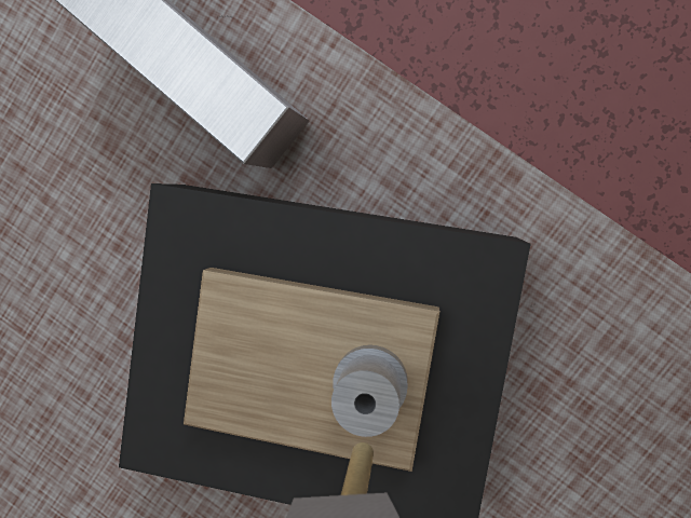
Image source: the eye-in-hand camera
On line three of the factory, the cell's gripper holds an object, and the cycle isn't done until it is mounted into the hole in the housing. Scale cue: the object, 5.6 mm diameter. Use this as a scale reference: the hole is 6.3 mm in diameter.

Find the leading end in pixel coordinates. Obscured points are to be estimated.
(363,451)
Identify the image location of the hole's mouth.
(365,403)
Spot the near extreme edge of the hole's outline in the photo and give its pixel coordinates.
(367,393)
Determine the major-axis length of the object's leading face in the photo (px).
17 px
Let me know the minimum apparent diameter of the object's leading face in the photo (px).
16 px
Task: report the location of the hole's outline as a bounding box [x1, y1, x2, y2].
[354, 393, 375, 414]
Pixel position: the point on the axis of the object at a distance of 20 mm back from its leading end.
(355,488)
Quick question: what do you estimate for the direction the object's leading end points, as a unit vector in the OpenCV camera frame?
[0.13, -0.10, 0.99]
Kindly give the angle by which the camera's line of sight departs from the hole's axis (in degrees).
20 degrees
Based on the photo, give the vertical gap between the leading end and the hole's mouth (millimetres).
16.7 mm
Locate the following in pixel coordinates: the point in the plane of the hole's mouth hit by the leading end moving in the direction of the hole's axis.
(368,427)
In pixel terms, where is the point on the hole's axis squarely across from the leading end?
(359,425)
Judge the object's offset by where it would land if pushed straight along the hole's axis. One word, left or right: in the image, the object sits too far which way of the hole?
right
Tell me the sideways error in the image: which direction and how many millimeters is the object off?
Right, 2.5 mm
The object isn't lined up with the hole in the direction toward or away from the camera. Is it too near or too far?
Too far
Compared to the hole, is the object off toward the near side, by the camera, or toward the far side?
Toward the far side, 6.6 mm.
